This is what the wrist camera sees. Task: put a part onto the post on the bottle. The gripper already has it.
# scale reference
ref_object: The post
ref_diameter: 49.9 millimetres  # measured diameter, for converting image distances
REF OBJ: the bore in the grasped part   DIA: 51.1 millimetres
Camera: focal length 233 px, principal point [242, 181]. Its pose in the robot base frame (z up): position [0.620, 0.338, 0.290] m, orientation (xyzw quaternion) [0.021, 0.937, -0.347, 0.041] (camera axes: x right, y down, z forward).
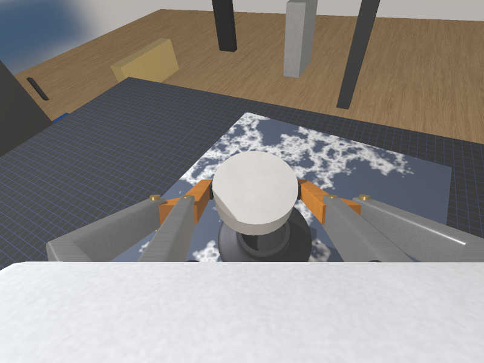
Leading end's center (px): [254, 198]
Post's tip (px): [263, 228]
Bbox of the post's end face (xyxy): [237, 205, 290, 255]
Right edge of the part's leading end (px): [292, 196]
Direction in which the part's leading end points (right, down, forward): [0.01, 0.54, 0.84]
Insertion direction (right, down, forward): [0.10, 0.54, 0.84]
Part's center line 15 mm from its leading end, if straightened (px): [252, 187]
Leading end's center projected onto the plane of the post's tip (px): [257, 228]
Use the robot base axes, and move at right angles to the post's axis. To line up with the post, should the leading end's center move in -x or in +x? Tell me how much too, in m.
-x, 0.0050 m
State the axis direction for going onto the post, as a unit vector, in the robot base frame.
[-0.01, -0.14, -0.99]
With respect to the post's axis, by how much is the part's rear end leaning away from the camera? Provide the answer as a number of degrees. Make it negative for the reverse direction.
-0.4
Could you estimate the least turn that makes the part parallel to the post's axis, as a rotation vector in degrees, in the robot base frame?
[0, 5, -1]
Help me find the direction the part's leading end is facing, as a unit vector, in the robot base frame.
[0.08, -0.14, -0.99]
